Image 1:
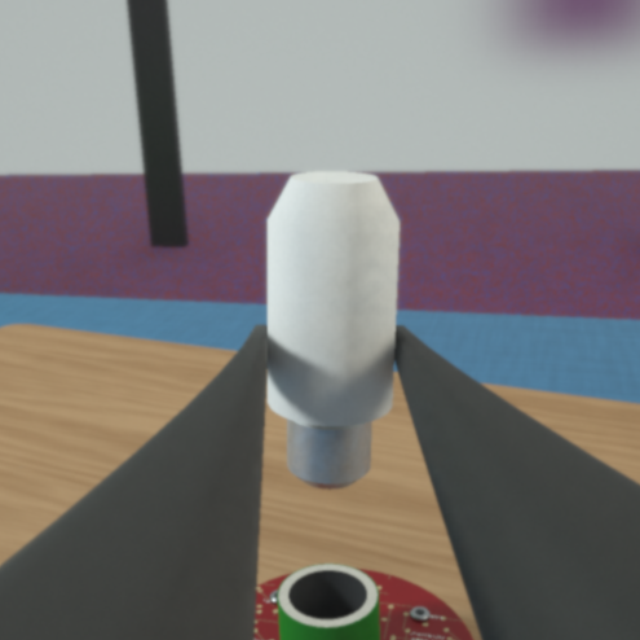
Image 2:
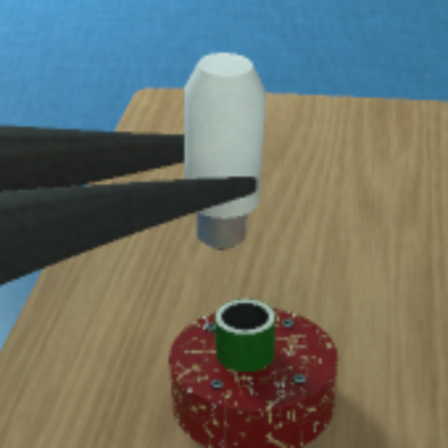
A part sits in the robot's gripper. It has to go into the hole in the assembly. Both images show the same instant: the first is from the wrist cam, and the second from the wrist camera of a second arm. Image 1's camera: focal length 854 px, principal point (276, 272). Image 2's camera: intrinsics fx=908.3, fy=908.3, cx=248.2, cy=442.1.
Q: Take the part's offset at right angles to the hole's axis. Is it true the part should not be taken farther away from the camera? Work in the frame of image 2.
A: No
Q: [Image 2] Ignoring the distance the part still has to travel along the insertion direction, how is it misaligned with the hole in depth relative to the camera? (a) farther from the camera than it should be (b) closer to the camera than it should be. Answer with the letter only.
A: b
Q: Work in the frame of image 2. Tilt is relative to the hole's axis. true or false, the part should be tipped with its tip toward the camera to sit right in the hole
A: true
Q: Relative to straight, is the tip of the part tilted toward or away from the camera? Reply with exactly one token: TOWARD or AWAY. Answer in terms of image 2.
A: AWAY
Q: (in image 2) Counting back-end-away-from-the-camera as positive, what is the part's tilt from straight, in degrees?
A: -3 degrees
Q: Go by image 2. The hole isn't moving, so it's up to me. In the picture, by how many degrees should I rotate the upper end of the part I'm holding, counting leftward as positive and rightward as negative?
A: 2°
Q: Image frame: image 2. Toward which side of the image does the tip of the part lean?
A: Left
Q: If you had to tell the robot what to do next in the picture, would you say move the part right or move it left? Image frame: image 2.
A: I'd say move it right.
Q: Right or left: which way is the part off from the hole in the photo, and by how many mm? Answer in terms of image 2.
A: Left, 7.1 mm
